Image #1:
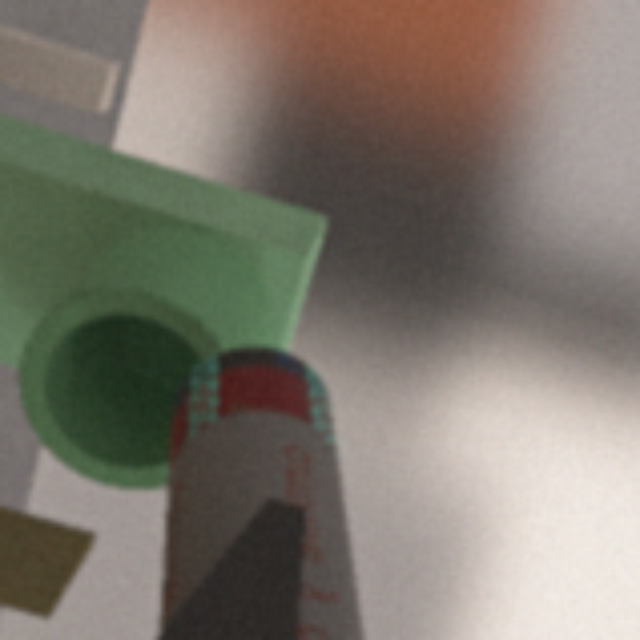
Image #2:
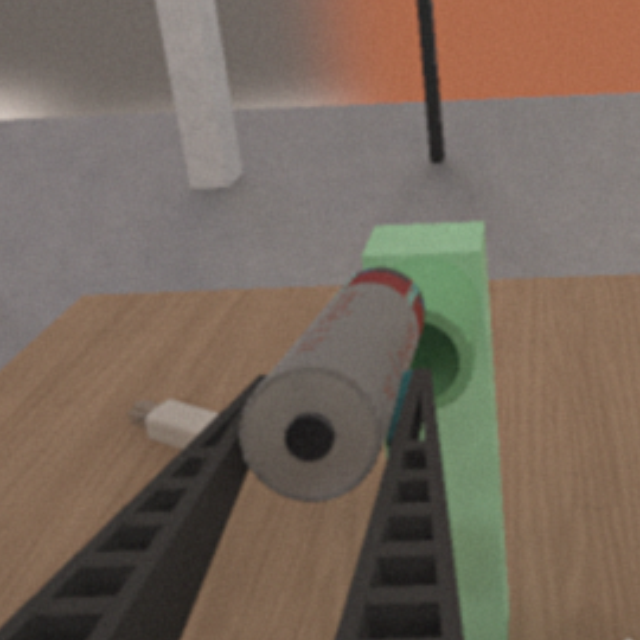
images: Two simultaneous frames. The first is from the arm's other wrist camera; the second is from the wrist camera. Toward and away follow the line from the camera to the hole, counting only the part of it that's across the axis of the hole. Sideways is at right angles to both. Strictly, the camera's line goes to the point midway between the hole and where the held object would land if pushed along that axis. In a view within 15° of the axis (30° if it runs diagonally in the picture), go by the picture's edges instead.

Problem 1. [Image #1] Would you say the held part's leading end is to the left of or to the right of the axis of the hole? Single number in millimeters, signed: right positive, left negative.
15.8
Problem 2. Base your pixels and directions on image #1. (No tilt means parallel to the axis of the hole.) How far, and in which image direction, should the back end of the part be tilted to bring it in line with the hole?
14° to the left
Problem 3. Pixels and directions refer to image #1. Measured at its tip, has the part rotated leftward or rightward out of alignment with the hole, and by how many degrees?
Leftward, 14°
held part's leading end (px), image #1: [252, 414]
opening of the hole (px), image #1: [128, 392]
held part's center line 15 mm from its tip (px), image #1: [255, 476]
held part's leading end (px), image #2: [380, 310]
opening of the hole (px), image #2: [413, 361]
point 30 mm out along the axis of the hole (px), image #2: [395, 439]
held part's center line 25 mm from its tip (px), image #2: [362, 343]
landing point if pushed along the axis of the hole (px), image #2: [384, 299]
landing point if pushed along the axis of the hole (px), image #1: [261, 396]
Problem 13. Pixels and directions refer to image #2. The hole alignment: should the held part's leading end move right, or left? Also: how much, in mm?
right, 10.8 mm
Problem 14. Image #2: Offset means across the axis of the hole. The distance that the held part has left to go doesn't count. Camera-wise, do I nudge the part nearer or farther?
farther
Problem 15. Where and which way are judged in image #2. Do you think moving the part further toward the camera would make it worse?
Yes
